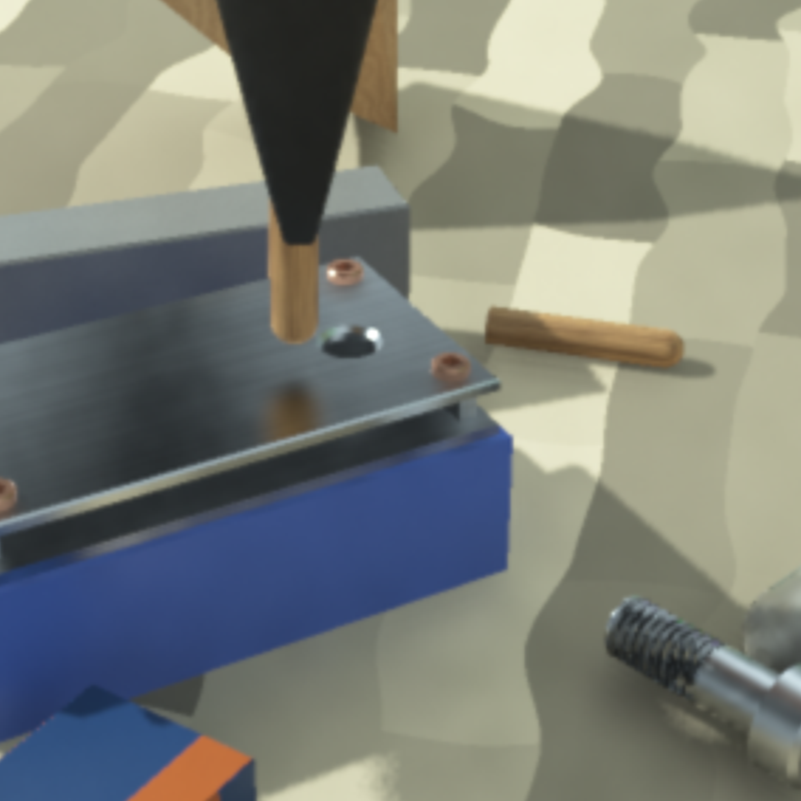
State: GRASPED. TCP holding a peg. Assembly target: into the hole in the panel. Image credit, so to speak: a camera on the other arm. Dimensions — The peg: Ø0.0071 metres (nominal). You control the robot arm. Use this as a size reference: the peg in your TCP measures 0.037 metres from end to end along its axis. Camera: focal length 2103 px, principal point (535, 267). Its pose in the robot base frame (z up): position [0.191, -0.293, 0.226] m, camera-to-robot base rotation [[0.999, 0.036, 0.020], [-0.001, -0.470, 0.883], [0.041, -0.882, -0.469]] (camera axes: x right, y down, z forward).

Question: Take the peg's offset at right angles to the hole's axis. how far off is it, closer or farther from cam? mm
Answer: closer, 6.1 mm

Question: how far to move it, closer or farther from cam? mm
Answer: farther, 6.1 mm

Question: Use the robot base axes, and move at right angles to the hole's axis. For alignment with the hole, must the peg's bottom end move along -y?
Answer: no

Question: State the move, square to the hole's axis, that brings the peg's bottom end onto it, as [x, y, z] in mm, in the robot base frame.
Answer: [7.7, 6.8, 0.0]

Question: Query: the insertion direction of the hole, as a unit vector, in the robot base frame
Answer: [0.00, 0.00, -1.00]
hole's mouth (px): (349, 341)
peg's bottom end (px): (294, 340)
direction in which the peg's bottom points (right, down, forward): [-0.05, 0.87, 0.49]
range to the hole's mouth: 32.5 cm
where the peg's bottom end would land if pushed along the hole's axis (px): (294, 362)
